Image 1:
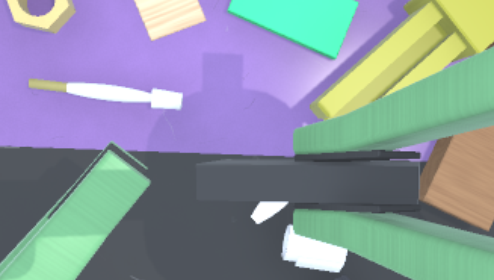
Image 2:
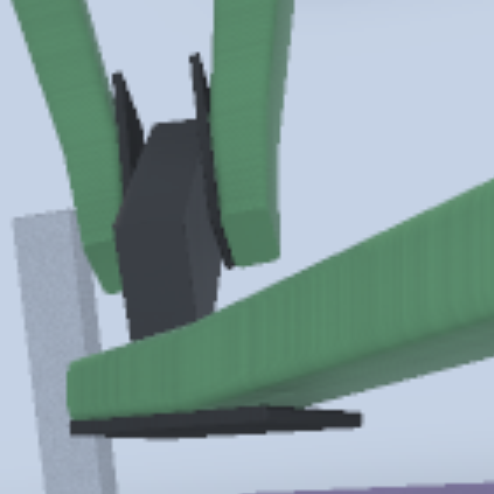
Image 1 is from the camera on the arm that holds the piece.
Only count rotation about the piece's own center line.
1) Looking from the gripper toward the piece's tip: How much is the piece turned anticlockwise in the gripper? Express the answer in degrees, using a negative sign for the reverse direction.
5.3
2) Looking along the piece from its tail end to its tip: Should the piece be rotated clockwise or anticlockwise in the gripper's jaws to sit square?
Clockwise
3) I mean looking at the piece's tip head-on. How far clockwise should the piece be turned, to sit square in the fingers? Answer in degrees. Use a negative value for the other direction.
-5.3
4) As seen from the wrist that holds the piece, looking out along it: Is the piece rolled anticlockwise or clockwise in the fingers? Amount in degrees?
5.3° anticlockwise
